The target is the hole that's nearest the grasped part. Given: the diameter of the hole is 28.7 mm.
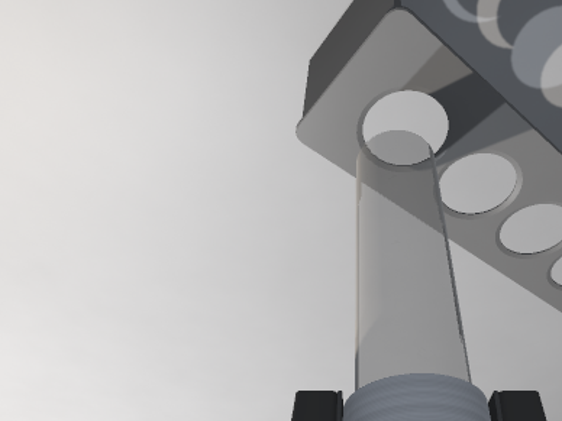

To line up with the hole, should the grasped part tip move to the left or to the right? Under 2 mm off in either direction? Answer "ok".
right
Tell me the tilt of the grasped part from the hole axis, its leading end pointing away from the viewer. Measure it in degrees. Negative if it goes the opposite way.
3
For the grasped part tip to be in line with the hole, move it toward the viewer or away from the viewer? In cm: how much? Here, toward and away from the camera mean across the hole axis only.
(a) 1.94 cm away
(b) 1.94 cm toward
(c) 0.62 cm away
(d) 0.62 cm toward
d
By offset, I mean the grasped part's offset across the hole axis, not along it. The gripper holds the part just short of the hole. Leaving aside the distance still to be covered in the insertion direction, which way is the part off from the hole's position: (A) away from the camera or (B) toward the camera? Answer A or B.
A
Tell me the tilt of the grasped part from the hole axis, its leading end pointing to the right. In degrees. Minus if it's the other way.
-1
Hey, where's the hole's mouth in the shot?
[405, 132]
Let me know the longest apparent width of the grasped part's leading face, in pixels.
71 px
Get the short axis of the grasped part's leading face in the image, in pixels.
61 px
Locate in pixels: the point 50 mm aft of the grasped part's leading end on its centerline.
[403, 271]
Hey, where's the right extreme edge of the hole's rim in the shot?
[448, 128]
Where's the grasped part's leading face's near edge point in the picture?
[393, 132]
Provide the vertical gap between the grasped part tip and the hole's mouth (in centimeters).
0.82 cm
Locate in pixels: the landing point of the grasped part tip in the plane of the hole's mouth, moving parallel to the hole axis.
[394, 149]
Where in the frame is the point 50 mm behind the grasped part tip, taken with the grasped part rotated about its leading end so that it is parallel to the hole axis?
[401, 278]
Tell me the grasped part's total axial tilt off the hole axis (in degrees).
3°
